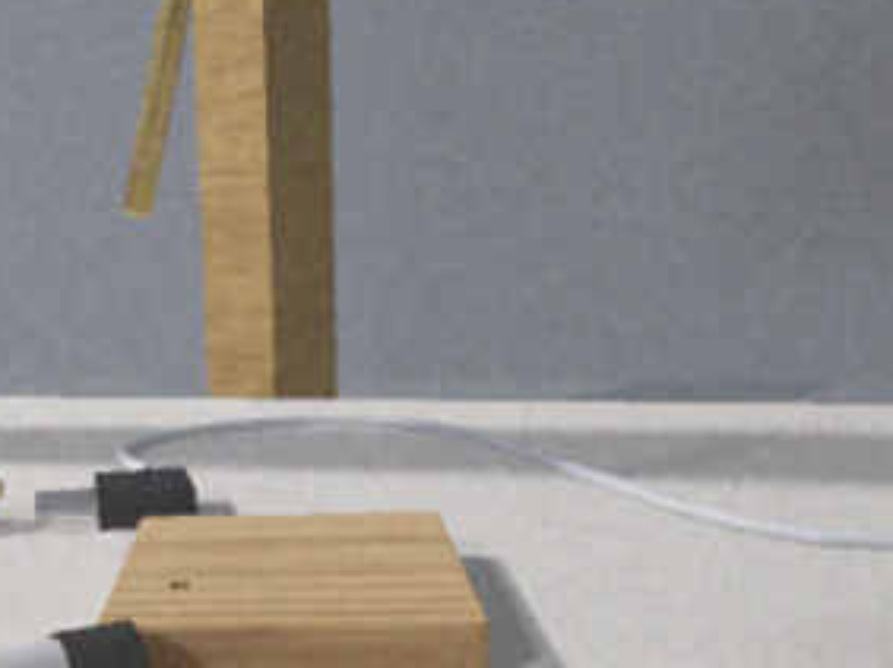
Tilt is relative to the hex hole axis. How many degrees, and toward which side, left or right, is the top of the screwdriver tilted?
14 degrees, right

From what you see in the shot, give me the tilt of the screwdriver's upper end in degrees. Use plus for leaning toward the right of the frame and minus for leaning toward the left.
14°

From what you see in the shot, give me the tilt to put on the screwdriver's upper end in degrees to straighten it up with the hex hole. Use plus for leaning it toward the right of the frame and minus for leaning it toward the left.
-14°

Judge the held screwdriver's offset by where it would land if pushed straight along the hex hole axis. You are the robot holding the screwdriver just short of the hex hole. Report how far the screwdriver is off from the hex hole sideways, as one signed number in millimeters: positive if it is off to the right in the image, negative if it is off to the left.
-4.3 mm
